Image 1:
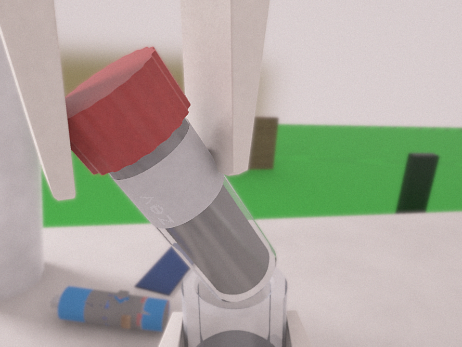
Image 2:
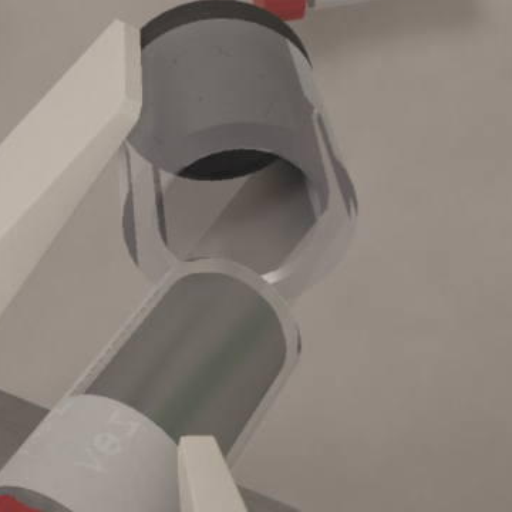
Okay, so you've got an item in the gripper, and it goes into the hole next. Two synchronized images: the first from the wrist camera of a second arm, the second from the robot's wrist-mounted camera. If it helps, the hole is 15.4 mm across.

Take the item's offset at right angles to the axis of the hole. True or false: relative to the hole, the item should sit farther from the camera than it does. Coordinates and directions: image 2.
False
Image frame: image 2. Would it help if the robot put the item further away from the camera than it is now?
No
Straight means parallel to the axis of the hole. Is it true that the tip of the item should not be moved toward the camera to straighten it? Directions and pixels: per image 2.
No
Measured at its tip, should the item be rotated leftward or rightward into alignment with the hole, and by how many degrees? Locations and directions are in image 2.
Leftward, 30°
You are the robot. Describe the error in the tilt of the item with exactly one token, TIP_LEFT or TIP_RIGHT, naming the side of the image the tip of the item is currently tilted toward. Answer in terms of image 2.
TIP_RIGHT
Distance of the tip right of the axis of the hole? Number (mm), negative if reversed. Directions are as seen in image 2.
-2.3
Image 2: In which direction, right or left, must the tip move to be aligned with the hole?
Right
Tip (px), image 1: (244, 272)
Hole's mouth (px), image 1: (234, 282)
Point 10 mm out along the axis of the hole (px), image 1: (233, 240)
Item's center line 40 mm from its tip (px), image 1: (114, 101)
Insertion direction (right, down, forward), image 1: [0.02, 0.94, 0.33]
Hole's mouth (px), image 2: (239, 220)
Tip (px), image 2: (232, 318)
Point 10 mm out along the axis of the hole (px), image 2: (253, 291)
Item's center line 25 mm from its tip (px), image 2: (96, 505)
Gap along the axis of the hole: 6.4 mm
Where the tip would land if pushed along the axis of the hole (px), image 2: (224, 272)
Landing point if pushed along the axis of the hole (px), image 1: (244, 300)
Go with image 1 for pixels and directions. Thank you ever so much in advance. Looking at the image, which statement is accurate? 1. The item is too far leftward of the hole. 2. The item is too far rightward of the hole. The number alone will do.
2
